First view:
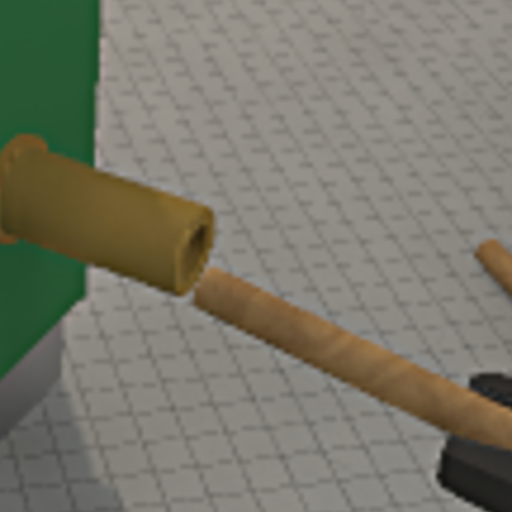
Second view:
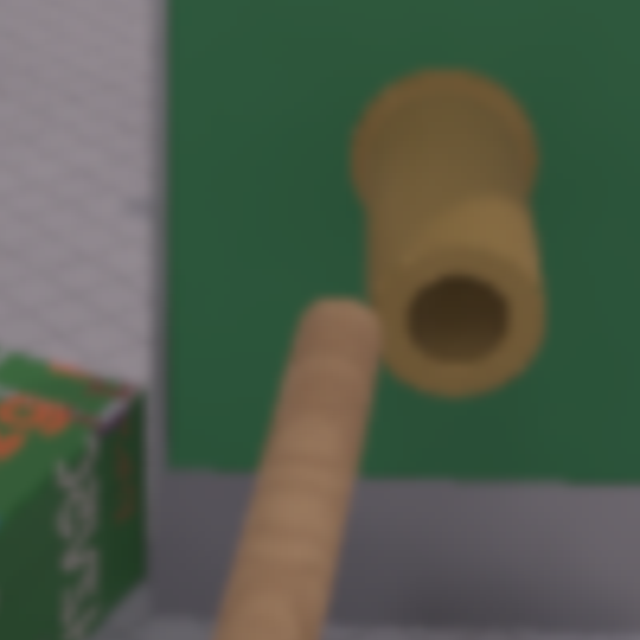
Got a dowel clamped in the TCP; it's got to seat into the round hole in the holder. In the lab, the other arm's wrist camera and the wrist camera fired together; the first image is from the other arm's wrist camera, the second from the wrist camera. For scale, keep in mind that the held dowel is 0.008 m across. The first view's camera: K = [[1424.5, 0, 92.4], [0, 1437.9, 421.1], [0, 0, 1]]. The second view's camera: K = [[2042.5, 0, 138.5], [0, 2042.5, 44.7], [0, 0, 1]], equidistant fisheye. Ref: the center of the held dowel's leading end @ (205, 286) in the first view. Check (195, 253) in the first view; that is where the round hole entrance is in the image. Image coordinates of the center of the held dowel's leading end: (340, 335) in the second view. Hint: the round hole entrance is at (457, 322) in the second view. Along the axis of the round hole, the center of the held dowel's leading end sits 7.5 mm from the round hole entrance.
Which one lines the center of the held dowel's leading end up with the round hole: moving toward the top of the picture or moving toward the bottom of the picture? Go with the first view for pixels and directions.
Up
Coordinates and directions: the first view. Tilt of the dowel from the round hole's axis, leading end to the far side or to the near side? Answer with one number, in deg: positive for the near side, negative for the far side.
-4
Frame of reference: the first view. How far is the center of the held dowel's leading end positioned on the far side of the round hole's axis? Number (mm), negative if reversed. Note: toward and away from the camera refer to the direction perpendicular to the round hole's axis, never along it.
-10.7
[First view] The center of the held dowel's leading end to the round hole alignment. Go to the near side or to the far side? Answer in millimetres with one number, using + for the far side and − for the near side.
10.7
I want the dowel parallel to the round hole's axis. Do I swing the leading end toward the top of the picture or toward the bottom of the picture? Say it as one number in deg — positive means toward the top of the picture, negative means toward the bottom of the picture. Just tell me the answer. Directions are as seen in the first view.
-6
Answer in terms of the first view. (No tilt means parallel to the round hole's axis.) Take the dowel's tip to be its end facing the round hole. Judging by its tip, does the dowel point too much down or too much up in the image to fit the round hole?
up
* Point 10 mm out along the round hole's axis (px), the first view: (244, 270)
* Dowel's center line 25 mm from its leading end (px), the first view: (327, 347)
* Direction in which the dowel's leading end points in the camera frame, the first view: [-0.80, -0.45, 0.39]
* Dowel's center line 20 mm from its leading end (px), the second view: (312, 454)
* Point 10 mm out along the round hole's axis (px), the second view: (461, 373)
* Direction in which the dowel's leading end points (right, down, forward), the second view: [0.21, -0.40, 0.89]
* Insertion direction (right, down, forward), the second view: [0.10, -0.37, 0.93]
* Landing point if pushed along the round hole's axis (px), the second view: (341, 298)
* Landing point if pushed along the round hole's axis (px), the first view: (167, 273)
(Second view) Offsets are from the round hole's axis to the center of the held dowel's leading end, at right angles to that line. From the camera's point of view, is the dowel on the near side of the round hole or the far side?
The near side.
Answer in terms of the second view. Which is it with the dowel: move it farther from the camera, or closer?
Move it farther from the camera, 3.2 mm.
